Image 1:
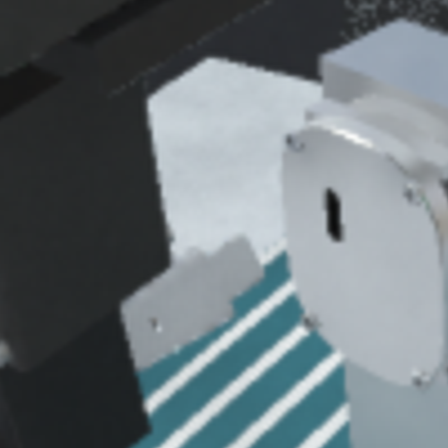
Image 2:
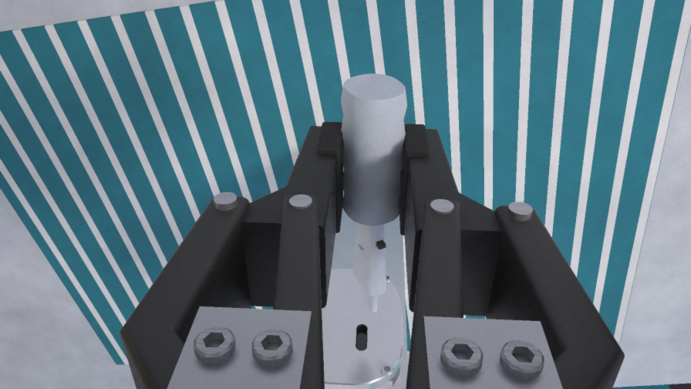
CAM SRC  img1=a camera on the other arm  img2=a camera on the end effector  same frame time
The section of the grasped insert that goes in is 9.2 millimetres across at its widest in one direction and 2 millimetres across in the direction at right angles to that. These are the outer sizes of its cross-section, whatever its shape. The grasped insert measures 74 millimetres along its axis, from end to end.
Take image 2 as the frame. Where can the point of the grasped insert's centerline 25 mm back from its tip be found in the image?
[370, 241]

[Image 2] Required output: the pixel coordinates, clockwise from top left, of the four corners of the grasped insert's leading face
[360, 295], [365, 293], [377, 311], [372, 312]

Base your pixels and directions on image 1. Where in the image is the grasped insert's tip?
[252, 254]

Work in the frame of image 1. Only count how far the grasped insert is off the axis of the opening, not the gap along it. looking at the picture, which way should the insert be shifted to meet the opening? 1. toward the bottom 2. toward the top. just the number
1

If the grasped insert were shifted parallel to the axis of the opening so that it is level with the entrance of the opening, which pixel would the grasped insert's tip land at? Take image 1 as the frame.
[325, 211]

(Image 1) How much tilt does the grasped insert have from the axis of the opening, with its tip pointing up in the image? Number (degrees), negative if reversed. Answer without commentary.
3

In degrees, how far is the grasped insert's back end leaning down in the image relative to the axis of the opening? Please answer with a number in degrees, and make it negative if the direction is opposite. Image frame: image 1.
3

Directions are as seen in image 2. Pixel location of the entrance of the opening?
[361, 337]

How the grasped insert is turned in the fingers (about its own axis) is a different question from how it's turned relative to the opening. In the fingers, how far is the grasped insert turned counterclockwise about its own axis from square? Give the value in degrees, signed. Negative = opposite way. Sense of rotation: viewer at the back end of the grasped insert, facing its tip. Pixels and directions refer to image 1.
29

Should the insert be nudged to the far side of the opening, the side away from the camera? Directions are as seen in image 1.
No

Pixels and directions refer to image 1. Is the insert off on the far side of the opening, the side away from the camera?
Yes

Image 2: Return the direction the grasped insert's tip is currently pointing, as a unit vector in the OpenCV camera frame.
[0.01, 0.83, 0.56]

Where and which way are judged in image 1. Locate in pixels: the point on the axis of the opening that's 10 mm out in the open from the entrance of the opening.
[292, 240]

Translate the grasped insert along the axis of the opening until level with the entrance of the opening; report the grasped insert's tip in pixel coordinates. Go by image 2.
[367, 338]

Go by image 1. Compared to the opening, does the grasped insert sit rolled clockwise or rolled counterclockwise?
counterclockwise

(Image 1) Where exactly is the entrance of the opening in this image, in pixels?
[333, 216]

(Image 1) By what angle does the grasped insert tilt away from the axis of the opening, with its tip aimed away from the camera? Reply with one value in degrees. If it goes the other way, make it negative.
-2

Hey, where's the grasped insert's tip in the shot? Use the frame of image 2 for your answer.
[368, 302]

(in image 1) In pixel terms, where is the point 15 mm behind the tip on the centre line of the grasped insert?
[187, 298]

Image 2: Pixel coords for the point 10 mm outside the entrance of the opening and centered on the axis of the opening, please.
[362, 317]

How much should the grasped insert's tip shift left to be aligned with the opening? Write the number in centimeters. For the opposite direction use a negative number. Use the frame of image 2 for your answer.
0.20

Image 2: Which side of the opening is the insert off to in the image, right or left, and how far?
Right, 2.0 mm
